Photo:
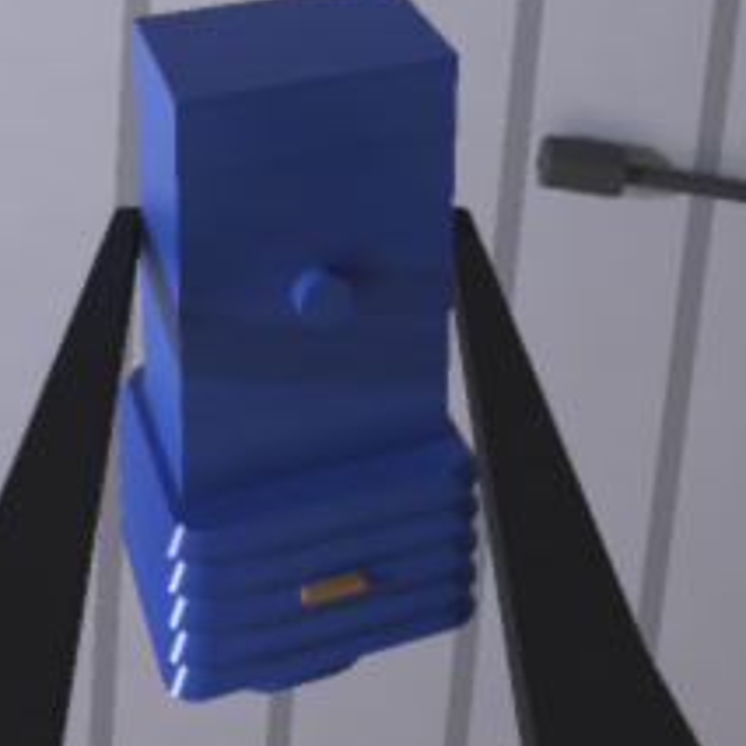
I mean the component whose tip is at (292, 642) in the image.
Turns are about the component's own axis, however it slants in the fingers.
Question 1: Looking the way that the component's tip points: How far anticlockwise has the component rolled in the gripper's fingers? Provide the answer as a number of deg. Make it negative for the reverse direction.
18
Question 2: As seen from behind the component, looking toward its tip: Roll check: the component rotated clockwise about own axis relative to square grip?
No
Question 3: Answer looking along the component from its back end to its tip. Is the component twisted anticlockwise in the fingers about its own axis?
Yes
